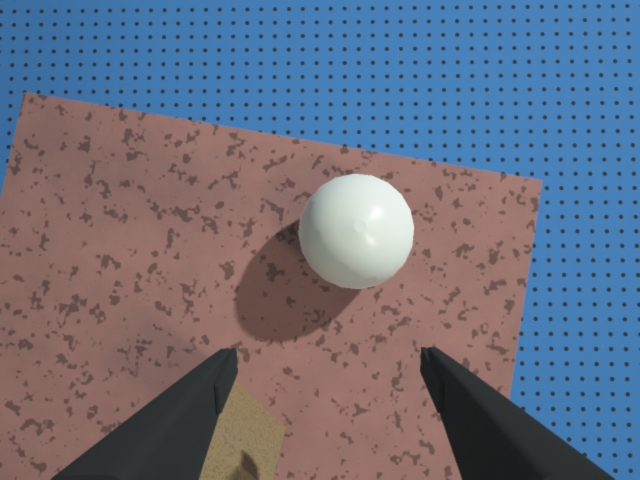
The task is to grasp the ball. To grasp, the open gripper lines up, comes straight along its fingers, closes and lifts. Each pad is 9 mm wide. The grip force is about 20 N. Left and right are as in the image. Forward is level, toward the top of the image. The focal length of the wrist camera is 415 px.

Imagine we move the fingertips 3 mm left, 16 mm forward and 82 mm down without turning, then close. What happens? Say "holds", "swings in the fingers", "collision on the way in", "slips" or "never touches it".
never touches it

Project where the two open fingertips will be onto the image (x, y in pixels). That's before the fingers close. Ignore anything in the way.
(265, 295) and (380, 294)

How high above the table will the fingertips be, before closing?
61 mm

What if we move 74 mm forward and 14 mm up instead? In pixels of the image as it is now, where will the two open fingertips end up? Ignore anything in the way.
(230, 136) and (426, 133)

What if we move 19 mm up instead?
(224, 374) and (434, 373)

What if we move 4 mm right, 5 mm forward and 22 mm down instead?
(259, 335) and (417, 334)

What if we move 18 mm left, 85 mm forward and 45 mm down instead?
(222, 152) and (357, 150)

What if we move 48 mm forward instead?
(239, 222) and (418, 220)

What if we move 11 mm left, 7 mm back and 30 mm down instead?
(225, 359) and (376, 359)

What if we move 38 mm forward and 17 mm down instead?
(248, 251) and (408, 249)
